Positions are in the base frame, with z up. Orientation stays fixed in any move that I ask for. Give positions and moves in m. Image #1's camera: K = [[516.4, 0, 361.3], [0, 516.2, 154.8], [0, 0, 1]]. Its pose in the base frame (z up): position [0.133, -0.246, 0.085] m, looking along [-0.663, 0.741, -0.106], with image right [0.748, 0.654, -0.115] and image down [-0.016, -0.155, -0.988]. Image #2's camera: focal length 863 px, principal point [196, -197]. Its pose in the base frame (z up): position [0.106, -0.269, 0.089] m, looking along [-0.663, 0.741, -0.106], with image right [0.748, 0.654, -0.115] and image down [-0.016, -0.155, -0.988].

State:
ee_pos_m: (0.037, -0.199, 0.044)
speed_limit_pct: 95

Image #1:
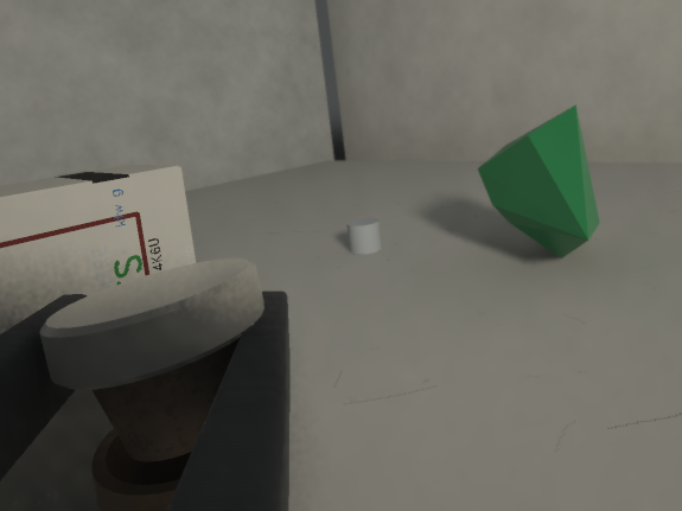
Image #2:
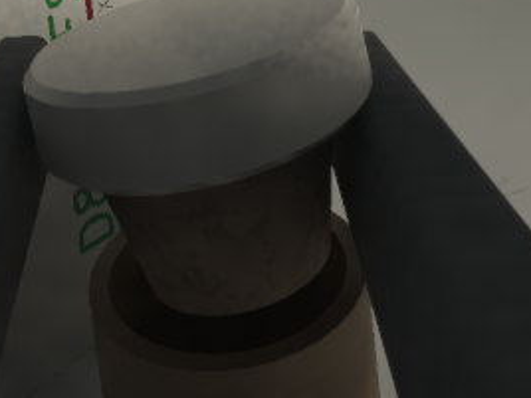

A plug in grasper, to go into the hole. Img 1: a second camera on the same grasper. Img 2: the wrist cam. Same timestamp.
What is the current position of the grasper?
(0.037, -0.199, 0.044)
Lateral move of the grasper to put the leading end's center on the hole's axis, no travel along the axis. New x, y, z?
(0.035, -0.199, 0.044)
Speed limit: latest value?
95%
